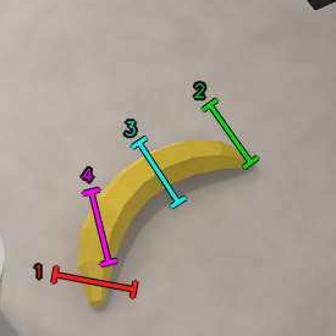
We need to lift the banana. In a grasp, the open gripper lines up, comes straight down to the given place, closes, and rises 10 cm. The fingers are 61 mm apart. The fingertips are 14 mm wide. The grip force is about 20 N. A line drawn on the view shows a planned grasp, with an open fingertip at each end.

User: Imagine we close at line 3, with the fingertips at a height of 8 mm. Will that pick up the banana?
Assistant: Yes
